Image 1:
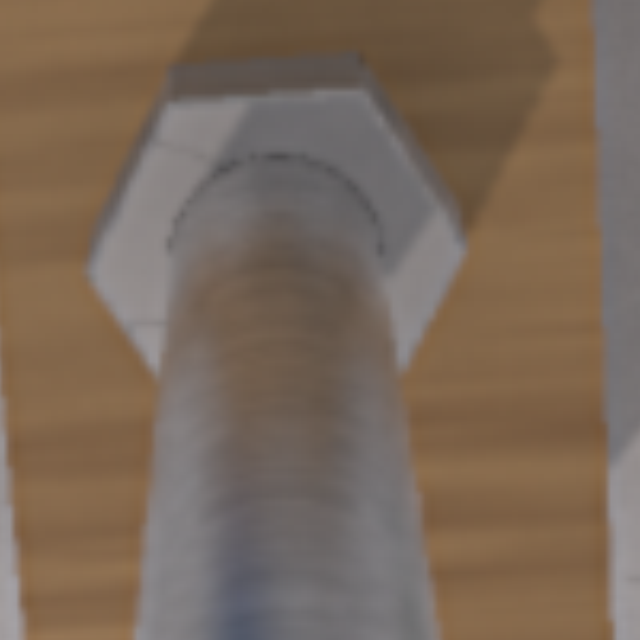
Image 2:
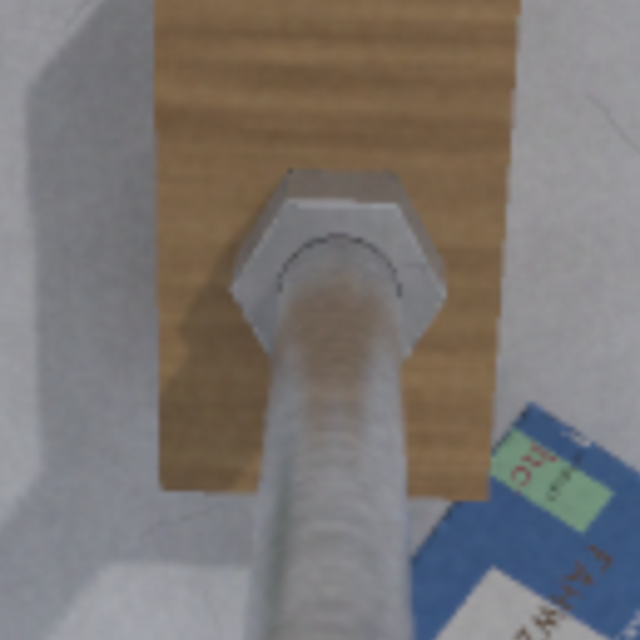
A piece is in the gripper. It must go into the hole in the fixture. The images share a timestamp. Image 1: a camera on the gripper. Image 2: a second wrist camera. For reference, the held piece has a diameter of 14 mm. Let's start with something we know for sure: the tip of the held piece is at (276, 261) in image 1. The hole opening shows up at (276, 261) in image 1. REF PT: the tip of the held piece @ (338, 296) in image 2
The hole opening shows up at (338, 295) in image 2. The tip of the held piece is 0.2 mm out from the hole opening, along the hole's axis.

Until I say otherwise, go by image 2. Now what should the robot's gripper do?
It's lined up and straight, so push it straight in.
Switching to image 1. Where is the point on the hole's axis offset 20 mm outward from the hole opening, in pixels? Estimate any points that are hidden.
(279, 335)
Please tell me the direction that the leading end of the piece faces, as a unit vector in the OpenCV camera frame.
[0.03, -0.34, 0.94]
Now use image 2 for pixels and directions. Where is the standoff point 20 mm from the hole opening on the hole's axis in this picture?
(336, 353)
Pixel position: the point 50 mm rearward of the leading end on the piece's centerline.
(333, 464)
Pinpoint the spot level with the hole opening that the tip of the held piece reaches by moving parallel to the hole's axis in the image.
(338, 296)
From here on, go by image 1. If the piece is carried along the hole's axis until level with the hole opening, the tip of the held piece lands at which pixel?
(276, 260)
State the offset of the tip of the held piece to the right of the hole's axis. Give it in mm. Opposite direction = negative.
0
